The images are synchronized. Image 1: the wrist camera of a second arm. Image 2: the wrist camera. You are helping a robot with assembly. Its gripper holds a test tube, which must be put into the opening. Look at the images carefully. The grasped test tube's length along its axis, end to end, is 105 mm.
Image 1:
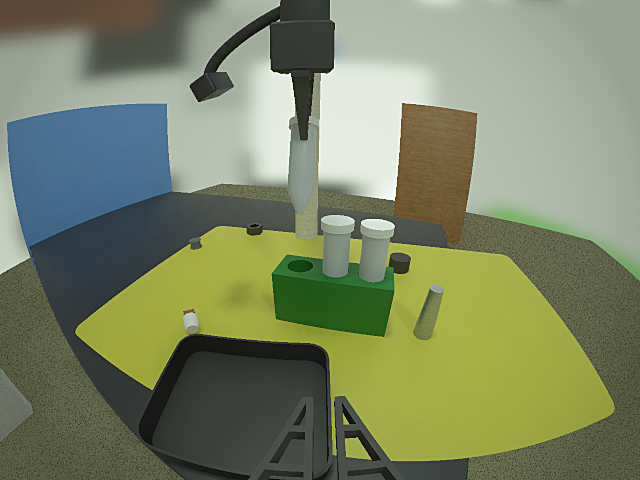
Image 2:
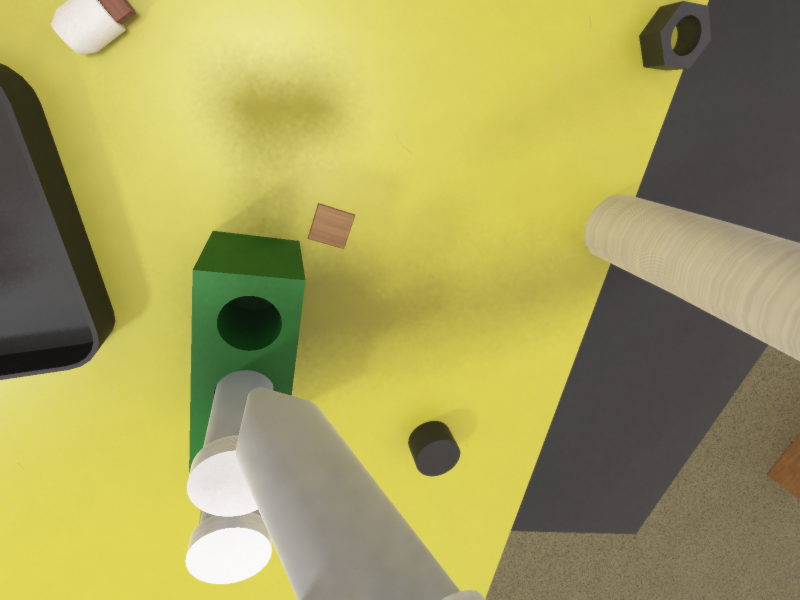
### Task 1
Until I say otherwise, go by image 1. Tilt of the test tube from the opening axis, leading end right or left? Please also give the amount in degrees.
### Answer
left, 2°

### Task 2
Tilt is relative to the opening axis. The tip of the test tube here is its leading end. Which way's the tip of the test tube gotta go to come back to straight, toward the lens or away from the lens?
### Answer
Away

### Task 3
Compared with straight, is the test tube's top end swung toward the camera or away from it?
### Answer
The top end is swung away from the camera.

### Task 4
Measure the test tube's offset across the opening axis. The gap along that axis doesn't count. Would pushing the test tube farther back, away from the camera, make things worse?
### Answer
Yes

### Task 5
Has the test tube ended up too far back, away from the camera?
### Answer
Yes
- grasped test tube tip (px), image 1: (299, 214)
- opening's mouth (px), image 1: (300, 265)
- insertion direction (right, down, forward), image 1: [-0.02, 0.92, 0.39]
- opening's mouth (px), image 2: (250, 324)
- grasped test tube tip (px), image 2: (257, 395)
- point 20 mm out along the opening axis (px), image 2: (247, 344)
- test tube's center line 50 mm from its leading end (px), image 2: (315, 493)
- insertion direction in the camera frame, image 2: [-0.25, -0.40, 0.88]
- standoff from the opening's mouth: 59 mm
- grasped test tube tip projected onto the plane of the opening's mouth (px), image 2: (262, 321)
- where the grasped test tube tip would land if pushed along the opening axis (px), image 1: (300, 263)
